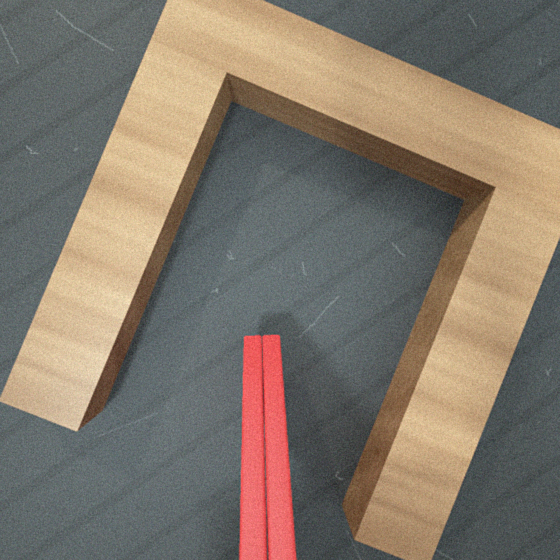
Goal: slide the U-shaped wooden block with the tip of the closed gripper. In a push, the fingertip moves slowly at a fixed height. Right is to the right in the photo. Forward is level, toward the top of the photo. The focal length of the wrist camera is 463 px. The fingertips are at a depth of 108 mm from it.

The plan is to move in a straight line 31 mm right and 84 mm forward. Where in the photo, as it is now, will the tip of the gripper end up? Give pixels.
[393, 13]

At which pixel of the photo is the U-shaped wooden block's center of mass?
[318, 230]

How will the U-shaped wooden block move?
It slides along with almost no turn.

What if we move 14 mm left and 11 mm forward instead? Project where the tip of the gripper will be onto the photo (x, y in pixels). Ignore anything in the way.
[203, 321]

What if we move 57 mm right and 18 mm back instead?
[503, 441]

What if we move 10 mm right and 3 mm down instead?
[304, 366]

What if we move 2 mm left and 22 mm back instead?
[256, 461]
